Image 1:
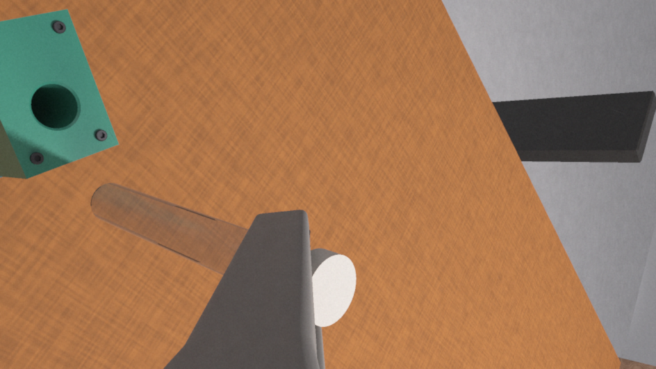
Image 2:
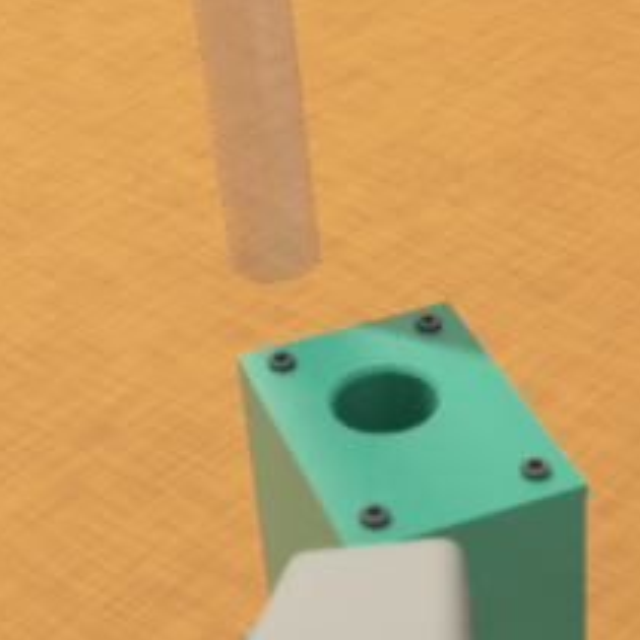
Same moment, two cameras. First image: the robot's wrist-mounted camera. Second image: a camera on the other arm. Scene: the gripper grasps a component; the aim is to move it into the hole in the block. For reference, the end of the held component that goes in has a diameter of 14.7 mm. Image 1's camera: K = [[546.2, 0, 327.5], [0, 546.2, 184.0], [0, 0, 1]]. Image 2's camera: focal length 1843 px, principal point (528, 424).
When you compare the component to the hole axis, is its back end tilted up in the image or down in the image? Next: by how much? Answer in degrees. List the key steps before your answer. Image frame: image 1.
Tip at (108, 201)
50 mm back along its center line: (182, 230)
If it were straight, that would be at (178, 211)
The difference has a component of 20.0 px down in the image
At about 3.16 px/mm, that's 20.0 / 3.16 = 6.3 mm
Its back end leans asin(6.3 / 50) = 7° that way, so its tip points up in the image
Final answer: 7 degrees down

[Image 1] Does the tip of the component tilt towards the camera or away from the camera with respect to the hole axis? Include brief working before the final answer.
Tip at (108, 201)
50 mm back along its center line: (182, 230)
If it were straight, that would be at (178, 211)
The difference has a component of 4.3 px away from the camera
At about 2.83 px/mm, that's 4.3 / 2.83 = 1.5 mm
Its back end leans asin(1.5 / 50) = 2° that way, so its tip points towards the camera
Final answer: Towards

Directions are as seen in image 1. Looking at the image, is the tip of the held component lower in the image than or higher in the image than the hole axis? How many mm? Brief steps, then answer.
Tip at (108, 201), hole at (55, 106)
Gap along the axis ≈ 2.3 mm
Pushed straight in, it lands at (106, 201)
Its miss has a component of 94.7 px down in the image
Scale that way ≈ 2.73 px/mm
Offset = 94.7 / 2.73 = 34.7 mm
Final answer: 34.7 mm lower

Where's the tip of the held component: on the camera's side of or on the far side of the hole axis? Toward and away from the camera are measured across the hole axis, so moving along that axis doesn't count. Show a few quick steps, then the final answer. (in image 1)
Image 1: tip at (108, 201), hole at (55, 106)
Image 2: tip at (276, 265), hole at (385, 398)
Let g be the gap along the axis, d the offset away from image 1's camera, and s the offset downward in image 1
s ≈ 34.7 mm
In image 1 it looks 9.3 mm out along the axis: 0.34 g + 0.91 d - 0.22 s = 9.3
In image 2 it looks 22.9 mm out along the axis: 0.8 g + 0.03 d + 0.59 s = 22.9
Solving: g = 2.4 mm, d = 17.7 mm
Final answer: Far side

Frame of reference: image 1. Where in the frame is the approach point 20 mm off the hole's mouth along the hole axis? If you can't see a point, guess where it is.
(78, 102)

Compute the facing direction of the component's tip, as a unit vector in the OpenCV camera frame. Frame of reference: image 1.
[-0.73, -0.17, 0.66]

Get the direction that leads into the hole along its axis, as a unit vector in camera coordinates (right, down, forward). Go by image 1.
[-0.72, -0.04, 0.70]

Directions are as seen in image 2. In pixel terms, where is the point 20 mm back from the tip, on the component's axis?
(261, 149)

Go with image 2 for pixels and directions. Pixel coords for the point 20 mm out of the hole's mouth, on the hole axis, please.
(377, 285)

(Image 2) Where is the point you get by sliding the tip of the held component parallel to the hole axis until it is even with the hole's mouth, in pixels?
(277, 277)
